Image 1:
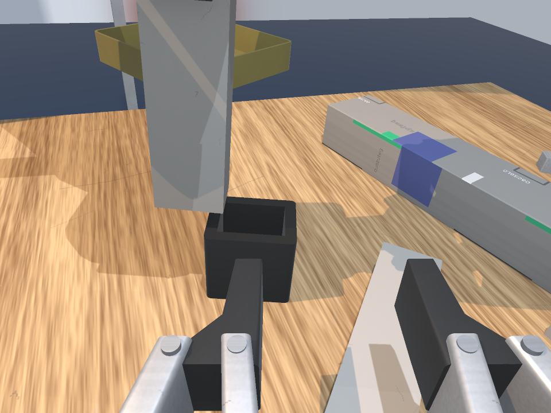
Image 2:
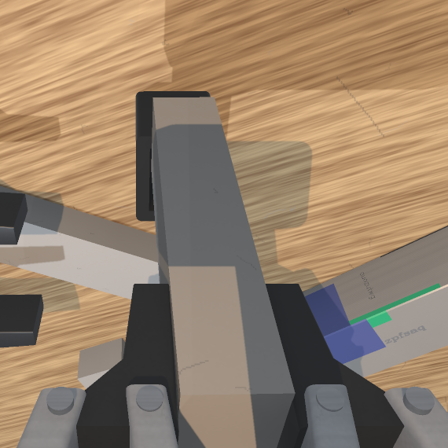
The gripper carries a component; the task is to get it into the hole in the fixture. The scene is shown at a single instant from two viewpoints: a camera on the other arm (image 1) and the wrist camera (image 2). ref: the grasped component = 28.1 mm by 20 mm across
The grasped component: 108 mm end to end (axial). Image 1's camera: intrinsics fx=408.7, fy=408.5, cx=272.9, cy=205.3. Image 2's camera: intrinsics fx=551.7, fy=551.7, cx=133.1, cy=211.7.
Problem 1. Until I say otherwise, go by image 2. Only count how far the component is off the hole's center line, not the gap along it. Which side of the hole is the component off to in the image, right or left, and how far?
Right, 3.7 mm

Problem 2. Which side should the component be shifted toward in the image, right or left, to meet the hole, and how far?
Left, 3.7 mm

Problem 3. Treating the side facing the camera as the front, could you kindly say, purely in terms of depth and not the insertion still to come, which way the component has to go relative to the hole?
Toward the back

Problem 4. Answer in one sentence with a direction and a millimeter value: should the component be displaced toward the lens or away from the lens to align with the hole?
It should be displaced 25.6 mm away from the lens.

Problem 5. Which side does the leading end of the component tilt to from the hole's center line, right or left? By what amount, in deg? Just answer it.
Left, 1 degree

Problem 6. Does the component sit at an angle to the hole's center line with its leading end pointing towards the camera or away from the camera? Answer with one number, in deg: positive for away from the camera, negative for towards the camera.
-2

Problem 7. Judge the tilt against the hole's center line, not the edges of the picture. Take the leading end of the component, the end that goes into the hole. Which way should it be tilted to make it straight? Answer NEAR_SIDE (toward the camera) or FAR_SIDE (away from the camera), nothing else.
FAR_SIDE

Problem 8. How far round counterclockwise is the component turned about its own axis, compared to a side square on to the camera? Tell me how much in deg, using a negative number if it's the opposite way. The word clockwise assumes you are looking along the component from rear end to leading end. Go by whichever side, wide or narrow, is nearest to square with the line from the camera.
-11
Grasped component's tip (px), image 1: (193, 196)
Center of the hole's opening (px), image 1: (252, 218)
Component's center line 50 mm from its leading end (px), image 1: (191, 82)
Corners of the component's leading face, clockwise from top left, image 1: (166, 181), (228, 187), (223, 213), (154, 207)
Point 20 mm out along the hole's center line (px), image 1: (254, 181)
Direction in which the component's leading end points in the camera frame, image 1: [-0.10, 0.81, 0.58]
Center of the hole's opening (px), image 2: (176, 181)
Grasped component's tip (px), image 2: (181, 134)
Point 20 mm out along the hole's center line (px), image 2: (180, 212)
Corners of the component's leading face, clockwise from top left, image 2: (153, 97), (214, 97), (207, 168), (151, 168)
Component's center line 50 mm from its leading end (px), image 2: (196, 232)
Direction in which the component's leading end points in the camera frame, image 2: [-0.02, -0.64, 0.77]
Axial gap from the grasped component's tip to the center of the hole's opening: 9.9 mm
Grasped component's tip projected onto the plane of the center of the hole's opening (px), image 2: (179, 120)
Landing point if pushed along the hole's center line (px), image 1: (194, 214)

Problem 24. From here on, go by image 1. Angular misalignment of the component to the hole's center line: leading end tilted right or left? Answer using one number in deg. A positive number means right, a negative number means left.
-2

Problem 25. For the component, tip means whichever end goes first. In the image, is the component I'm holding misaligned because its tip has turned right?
No

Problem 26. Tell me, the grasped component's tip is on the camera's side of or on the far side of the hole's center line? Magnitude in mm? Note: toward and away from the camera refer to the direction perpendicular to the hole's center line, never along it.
Far side, 3.2 mm
